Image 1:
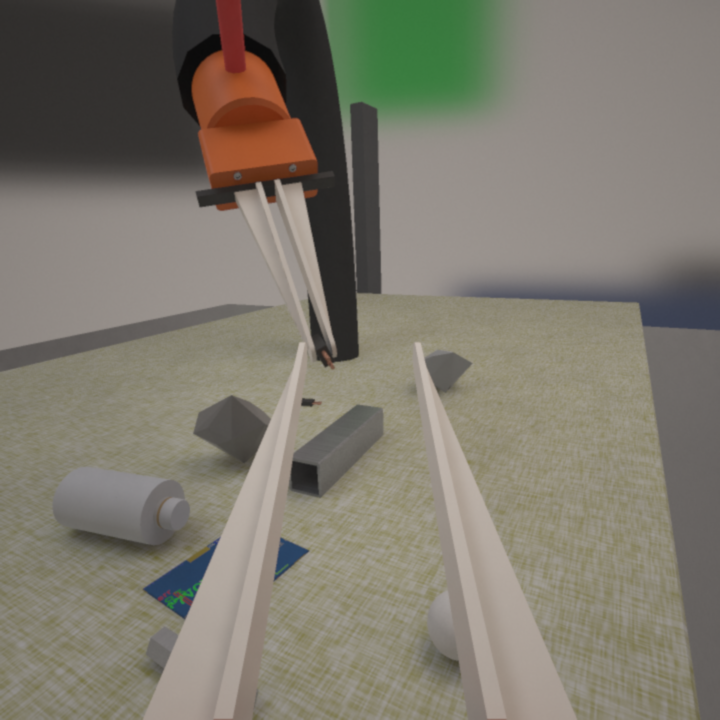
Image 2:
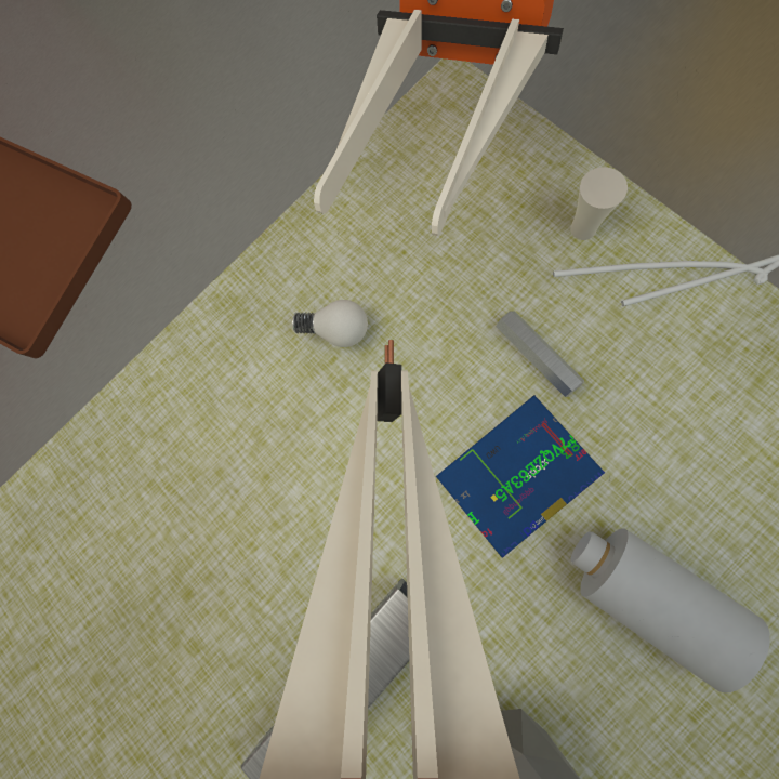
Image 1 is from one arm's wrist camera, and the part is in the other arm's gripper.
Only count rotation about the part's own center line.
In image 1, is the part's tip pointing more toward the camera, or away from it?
toward

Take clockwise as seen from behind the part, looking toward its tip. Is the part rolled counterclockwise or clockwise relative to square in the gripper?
clockwise

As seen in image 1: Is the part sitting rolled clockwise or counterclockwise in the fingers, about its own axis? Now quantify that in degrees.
counterclockwise, 17°
